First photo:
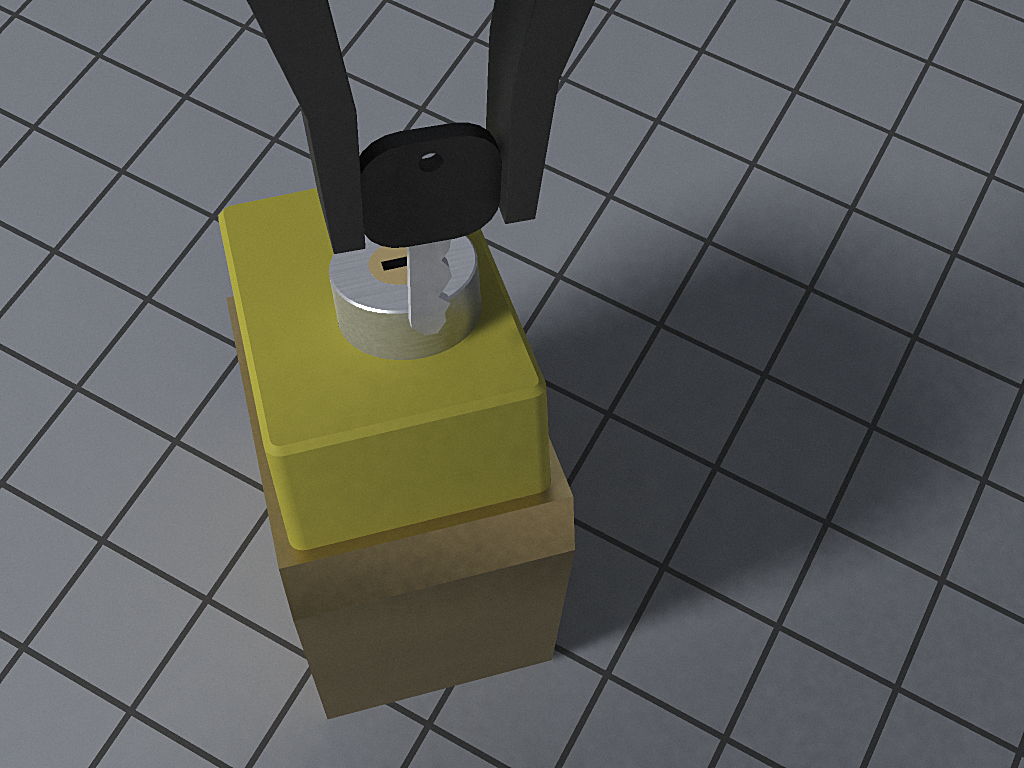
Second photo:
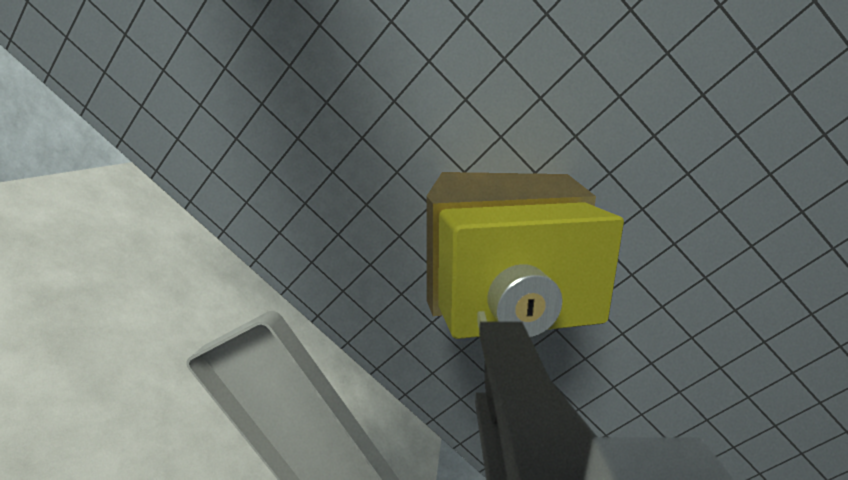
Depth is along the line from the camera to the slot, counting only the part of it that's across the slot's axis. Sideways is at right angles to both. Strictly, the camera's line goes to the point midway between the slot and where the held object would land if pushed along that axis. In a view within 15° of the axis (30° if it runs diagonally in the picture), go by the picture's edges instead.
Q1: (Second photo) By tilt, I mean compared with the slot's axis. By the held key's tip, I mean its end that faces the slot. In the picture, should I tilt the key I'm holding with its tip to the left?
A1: Yes
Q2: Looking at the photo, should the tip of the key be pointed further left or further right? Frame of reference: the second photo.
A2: It should be pointed further left.
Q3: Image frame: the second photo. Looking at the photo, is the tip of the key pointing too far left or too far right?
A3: It's pointing too far right.
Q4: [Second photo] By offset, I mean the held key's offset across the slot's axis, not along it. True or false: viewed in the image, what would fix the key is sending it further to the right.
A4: True
